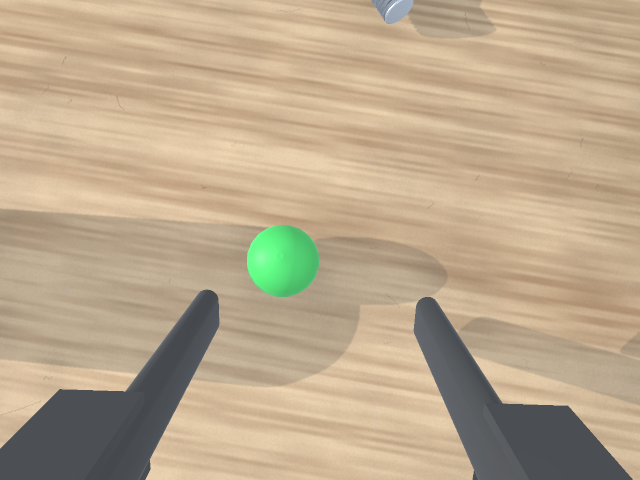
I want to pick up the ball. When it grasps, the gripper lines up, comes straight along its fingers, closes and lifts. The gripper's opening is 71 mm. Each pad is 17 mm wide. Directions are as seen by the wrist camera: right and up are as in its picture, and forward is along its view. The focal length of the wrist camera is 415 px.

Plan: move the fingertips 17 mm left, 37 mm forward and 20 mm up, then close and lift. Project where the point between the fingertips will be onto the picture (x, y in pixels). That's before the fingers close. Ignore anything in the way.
[280, 255]

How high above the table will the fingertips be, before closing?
14 mm

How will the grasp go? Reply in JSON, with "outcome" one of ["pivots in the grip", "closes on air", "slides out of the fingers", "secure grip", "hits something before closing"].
{"outcome": "secure grip"}

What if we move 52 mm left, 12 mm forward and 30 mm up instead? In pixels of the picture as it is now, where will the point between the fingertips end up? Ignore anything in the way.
[183, 232]

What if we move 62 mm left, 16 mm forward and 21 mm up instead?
[162, 254]

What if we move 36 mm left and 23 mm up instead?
[216, 251]

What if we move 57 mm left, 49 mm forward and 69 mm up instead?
[200, 153]
